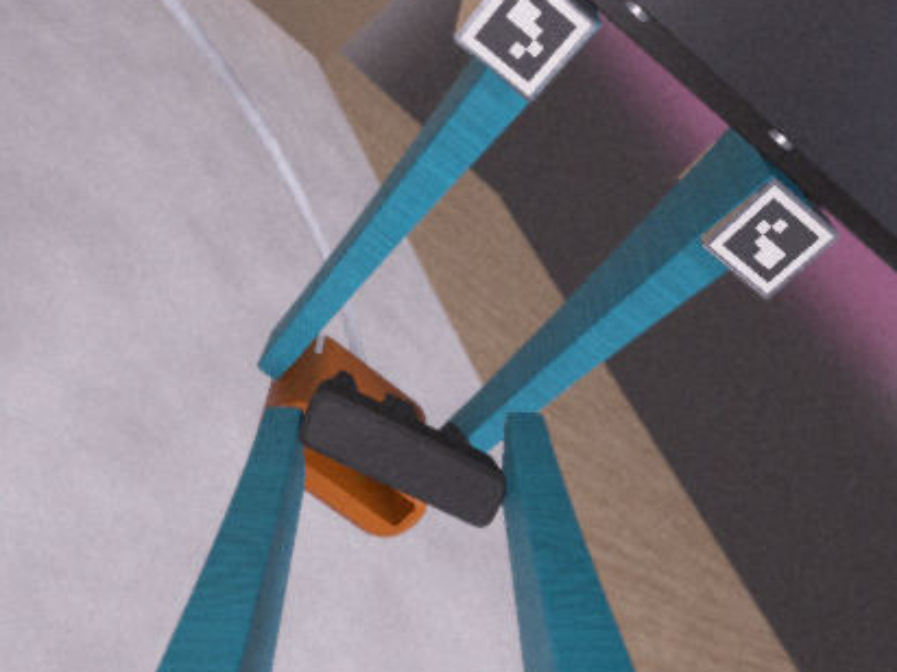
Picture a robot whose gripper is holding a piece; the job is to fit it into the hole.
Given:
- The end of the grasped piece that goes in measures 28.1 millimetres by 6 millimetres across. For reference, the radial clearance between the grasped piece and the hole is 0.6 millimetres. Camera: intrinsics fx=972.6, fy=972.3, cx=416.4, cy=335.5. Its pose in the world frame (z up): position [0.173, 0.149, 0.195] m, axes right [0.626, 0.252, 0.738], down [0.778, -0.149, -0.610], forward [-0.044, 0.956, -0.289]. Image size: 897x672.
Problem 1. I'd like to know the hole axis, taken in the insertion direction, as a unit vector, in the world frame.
[-0.37, 0.93, -0.01]

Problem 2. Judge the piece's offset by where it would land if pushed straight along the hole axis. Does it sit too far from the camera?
No.

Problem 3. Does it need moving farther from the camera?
Yes.

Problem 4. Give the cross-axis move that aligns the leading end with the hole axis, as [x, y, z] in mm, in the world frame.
[8.0, 3.0, -19.6]

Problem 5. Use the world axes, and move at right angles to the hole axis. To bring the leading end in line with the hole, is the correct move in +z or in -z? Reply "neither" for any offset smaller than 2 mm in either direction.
-z

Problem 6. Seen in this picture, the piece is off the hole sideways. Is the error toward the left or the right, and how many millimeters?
Toward the right, 7 mm

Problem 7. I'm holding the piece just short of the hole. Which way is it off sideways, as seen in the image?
Right.

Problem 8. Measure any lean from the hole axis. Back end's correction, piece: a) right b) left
b

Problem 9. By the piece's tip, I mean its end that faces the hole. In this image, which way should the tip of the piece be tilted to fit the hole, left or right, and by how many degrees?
Right, 2 degrees

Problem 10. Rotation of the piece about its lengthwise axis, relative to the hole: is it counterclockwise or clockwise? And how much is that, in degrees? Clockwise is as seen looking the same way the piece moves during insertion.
Counterclockwise, 14 degrees

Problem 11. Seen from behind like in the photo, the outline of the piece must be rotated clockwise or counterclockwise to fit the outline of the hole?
clockwise

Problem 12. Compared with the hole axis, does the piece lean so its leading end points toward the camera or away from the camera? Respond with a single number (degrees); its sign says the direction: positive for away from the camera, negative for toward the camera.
+20

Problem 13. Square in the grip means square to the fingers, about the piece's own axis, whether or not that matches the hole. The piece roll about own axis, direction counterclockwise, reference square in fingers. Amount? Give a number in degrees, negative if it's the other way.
-25

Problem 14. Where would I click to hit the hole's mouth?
(352, 478)

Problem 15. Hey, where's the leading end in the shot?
(393, 412)

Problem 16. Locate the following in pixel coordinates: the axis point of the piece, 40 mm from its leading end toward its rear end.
(404, 457)

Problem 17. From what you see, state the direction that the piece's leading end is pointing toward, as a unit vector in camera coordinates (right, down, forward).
[-0.06, -0.09, 0.99]

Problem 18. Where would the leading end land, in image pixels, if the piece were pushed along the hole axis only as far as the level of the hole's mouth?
(394, 395)
